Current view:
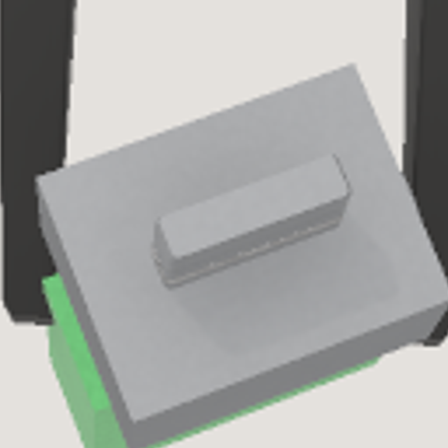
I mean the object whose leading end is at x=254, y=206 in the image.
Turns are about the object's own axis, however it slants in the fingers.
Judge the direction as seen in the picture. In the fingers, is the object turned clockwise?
no
